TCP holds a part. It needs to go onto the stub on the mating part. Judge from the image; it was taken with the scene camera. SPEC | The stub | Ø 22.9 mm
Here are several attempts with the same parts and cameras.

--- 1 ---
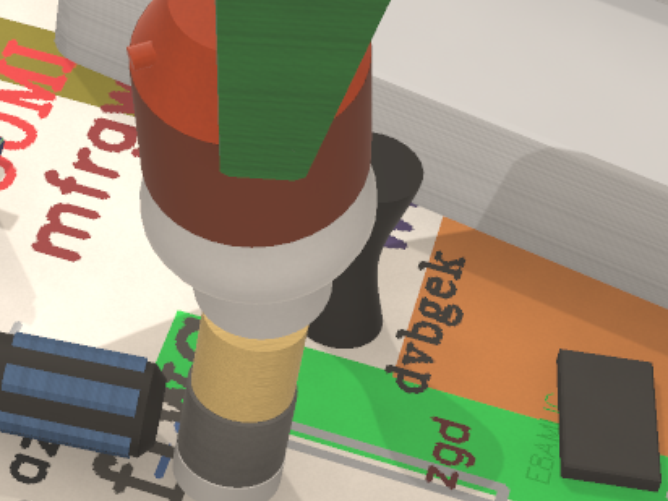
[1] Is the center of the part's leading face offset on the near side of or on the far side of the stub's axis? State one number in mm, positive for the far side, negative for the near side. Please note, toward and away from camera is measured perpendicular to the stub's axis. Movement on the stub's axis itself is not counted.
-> -17.3
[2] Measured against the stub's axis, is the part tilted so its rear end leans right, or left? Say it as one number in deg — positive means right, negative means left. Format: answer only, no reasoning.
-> -8
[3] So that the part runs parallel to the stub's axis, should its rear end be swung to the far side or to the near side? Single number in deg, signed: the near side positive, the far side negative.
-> -13
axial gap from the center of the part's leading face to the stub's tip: 26.1 mm

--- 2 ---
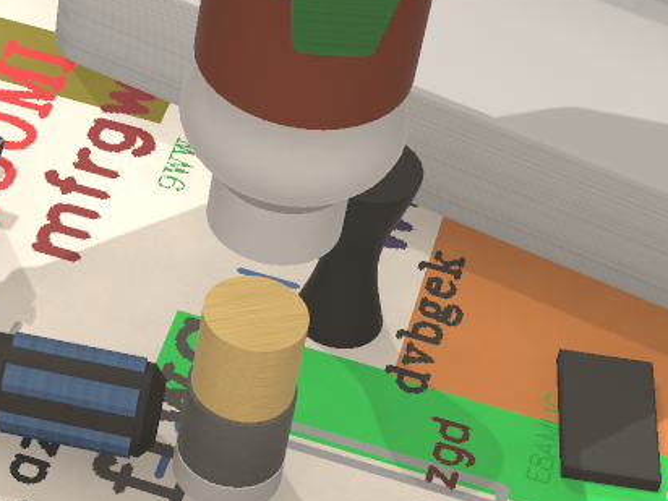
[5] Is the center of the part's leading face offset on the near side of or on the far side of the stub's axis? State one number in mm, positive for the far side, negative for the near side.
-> 0.0
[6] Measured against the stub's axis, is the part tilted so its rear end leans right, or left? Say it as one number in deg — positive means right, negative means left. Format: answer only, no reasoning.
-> 0
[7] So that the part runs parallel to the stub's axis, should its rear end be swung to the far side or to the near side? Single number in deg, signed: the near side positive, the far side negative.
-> 0
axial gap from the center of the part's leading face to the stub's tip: 27.6 mm

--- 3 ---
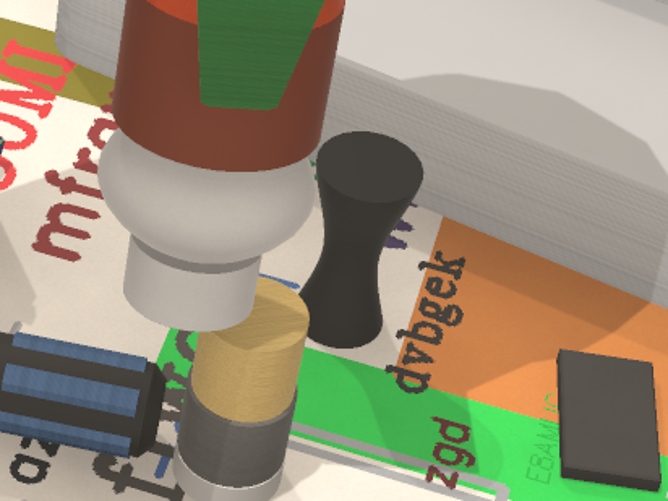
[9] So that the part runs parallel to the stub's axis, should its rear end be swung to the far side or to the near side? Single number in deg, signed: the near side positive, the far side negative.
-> +12
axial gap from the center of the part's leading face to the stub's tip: 3.0 mm

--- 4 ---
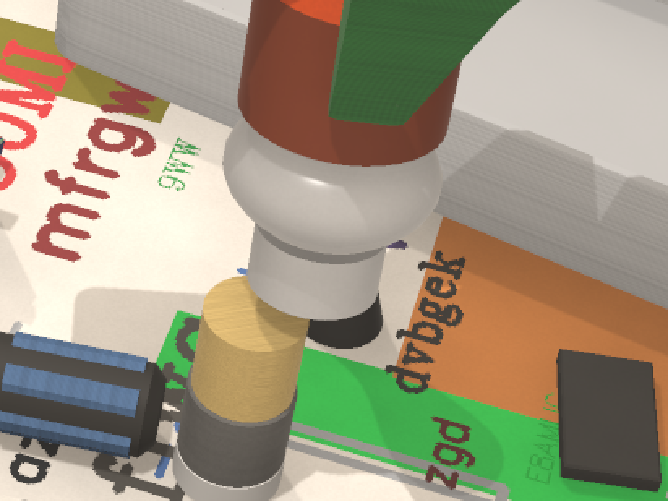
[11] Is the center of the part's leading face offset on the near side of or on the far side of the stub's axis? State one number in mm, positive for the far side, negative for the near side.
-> +6.8
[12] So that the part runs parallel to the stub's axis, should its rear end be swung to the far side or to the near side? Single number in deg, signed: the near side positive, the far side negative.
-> +9
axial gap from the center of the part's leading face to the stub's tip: 5.6 mm

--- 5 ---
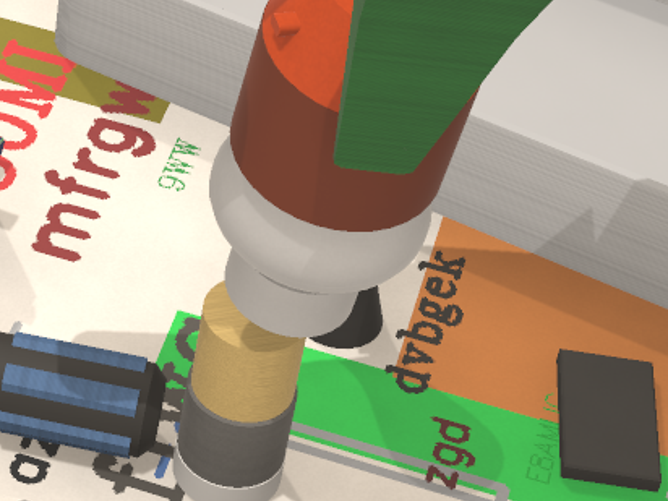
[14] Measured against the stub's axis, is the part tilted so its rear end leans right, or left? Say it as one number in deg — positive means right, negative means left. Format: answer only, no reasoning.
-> +5
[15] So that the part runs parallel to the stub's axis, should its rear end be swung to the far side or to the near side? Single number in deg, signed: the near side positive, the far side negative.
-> -5
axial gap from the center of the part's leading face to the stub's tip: 8.7 mm

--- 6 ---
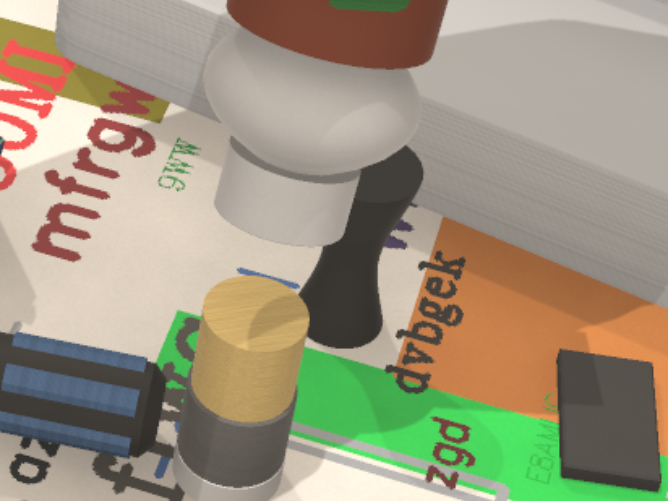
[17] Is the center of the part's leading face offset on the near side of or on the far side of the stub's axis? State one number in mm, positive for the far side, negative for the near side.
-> +8.5
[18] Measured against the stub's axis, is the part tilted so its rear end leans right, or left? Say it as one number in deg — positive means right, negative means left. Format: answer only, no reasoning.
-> +4
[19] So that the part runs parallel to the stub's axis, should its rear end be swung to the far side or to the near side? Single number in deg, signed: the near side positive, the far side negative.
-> +20
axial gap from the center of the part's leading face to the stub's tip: 20.7 mm

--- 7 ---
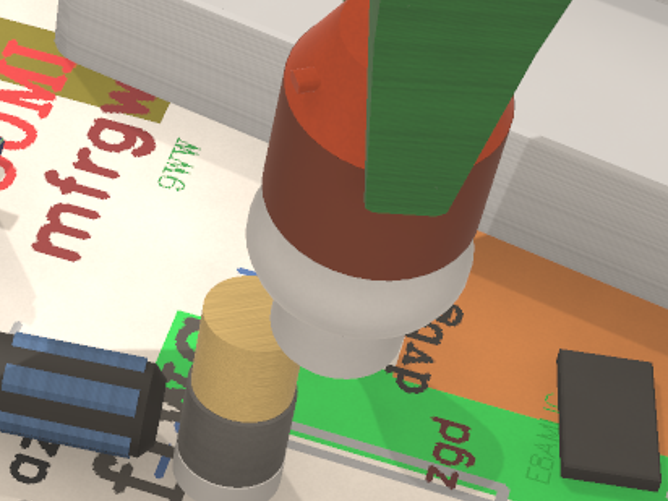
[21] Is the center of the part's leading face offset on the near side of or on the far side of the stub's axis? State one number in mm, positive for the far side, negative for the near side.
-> -5.9
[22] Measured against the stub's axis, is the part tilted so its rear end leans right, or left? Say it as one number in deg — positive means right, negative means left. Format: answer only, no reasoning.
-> +1
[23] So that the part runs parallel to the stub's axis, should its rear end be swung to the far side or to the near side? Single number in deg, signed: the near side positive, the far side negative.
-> -8
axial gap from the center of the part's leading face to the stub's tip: 7.2 mm
